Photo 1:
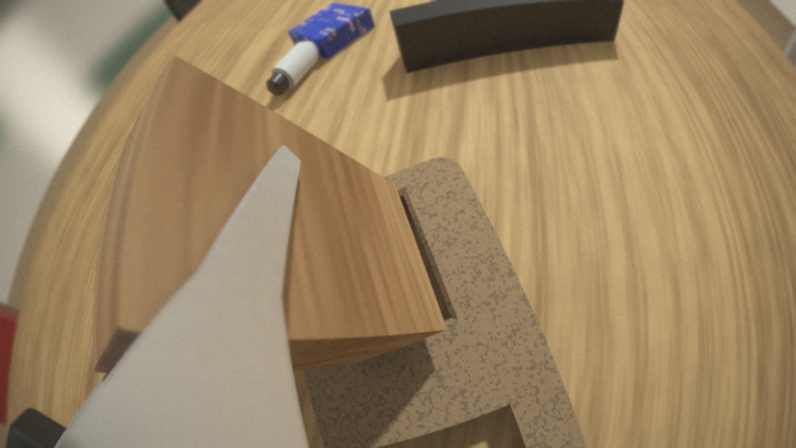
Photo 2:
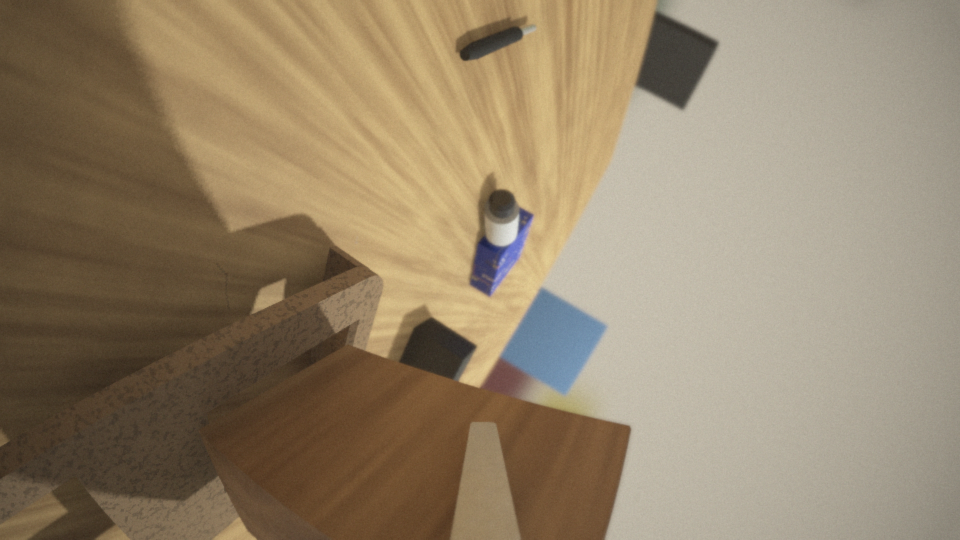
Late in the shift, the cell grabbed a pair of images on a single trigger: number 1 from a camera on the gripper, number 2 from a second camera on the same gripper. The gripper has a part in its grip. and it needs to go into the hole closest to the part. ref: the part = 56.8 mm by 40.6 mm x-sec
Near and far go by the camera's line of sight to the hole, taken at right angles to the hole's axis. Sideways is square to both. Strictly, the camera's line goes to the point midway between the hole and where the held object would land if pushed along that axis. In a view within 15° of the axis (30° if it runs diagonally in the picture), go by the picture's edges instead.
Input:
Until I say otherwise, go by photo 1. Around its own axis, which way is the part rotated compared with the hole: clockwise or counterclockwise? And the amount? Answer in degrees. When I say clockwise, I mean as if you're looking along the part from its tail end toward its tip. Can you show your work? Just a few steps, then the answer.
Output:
Across its tip, its midline runs from [356, 212] to [396, 347]
Matched to the hole, that would run from [355, 213] to [398, 346]
So it's rolled about 2° clockwise
Answer: 2° clockwise
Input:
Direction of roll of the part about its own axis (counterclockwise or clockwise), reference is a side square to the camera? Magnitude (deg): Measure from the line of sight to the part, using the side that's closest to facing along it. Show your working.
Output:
Across its tip, its midline runs from [356, 212] to [396, 347]
Square to the camera, that would run from [388, 202] to [360, 347]
So it's rolled about 33° counterclockwise
Answer: 33° counterclockwise
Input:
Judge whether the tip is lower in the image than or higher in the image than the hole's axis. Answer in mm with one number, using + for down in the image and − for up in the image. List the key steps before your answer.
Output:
Tip at [374, 275], hole at [375, 268]
Gap along the axis ≈ 9.0 mm
Pushed straight in, it lands at [380, 282]
Its miss has a component of 14.1 px down in the image
Scale that way ≈ 2.38 px/mm
Offset = 14.1 / 2.38 = 5.9 mm
Answer: +5.9
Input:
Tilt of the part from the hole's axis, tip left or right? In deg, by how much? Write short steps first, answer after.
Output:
Tip at [374, 275]
50 mm back along its center line: [260, 250]
If it were straight, that would be at [318, 210]
The difference has a component of 61.8 px left
At about 3.48 px/mm, that's 61.8 / 3.48 = 17.8 mm
Its tail end leans asin(17.8 / 50) = 21° that way, so its tip points right
Answer: 21° right
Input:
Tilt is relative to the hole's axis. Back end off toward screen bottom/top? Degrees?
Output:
Toward screen bottom, 9°
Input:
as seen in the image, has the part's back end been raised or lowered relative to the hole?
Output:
it's been lowered.
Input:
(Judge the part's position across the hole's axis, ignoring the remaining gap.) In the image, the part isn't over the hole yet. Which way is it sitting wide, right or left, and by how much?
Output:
Right, 2.0 mm
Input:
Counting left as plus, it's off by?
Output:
-2.0 mm
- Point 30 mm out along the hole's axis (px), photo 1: [351, 238]
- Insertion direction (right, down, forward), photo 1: [0.20, 0.44, 0.87]
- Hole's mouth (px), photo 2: [288, 408]
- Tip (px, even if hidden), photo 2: [294, 436]
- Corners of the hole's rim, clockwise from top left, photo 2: [210, 415], [354, 325], [337, 402], [227, 488]
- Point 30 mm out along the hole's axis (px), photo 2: [358, 468]
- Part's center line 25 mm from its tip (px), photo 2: [354, 472]
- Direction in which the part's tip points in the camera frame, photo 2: [-0.90, -0.15, 0.41]
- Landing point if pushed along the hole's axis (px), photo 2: [274, 418]
